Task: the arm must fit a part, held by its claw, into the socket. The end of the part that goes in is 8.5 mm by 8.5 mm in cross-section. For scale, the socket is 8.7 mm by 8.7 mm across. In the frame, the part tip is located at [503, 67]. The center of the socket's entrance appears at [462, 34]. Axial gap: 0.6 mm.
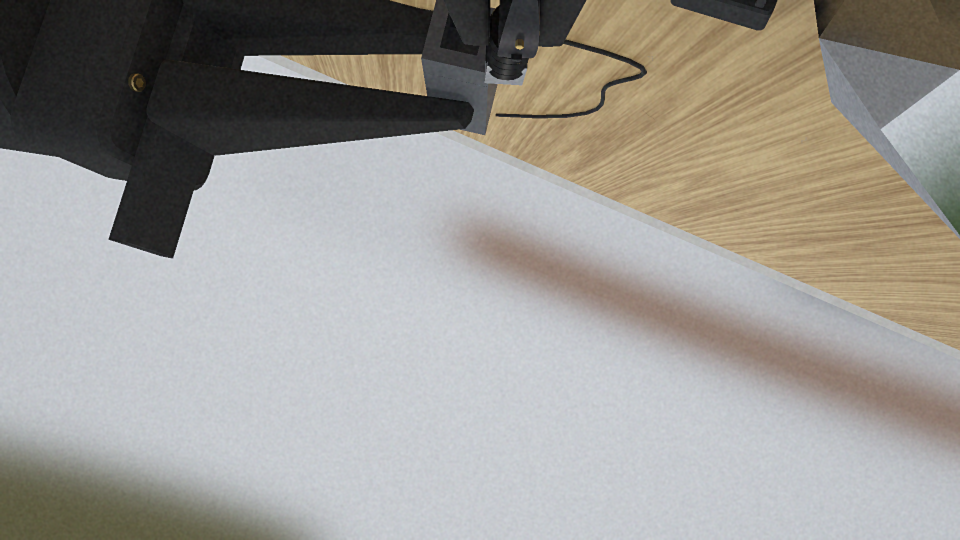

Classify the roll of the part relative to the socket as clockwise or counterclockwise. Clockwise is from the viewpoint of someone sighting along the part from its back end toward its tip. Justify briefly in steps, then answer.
Across its tip, its midline runs from [485, 65] to [521, 68]
Matched to the socket, that would run from [486, 62] to [521, 71]
So it's rolled about 11° counterclockwise
Final answer: Counterclockwise
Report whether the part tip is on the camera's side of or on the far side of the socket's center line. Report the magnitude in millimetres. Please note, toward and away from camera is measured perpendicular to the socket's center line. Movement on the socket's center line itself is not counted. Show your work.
Tip at [503, 67], socket at [462, 34]
Gap along the axis ≈ 0.6 mm
Pushed straight in, it lands at [503, 68]
Its miss has a component of 32.7 px towards the camera
Scale that way ≈ 4.14 px/mm
Offset = 32.7 / 4.14 = 7.9 mm
Final answer: Camera's side, 7.9 mm
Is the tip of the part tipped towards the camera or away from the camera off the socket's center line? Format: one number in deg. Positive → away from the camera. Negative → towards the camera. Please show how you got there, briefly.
Tip at [503, 67]
20 mm back along its center line: [513, 24]
If it were straight, that would be at [508, 22]
The difference has a component of 1.6 px towards the camera
At about 4.74 px/mm, that's 1.6 / 4.74 = 0.3 mm
Its back end leans asin(0.3 / 20) = 1° that way, so its tip points away from the camera
Final answer: 1
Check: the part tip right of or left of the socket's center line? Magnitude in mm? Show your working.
Tip at [503, 67], socket at [462, 34]
Gap along the axis ≈ 0.6 mm
Pushed straight in, it lands at [503, 68]
Its miss has a component of 41.9 px right
Scale that way ≈ 4.4 px/mm
Offset = 41.9 / 4.4 = 9.5 mm
Final answer: Right, 9.5 mm
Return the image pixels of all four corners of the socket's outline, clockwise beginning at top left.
[448, 12], [485, 20], [477, 55], [439, 47]
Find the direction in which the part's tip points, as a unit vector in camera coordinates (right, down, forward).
[-0.06, 0.13, 0.99]
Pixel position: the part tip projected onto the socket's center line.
[462, 32]
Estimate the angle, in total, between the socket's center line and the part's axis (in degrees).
3 degrees
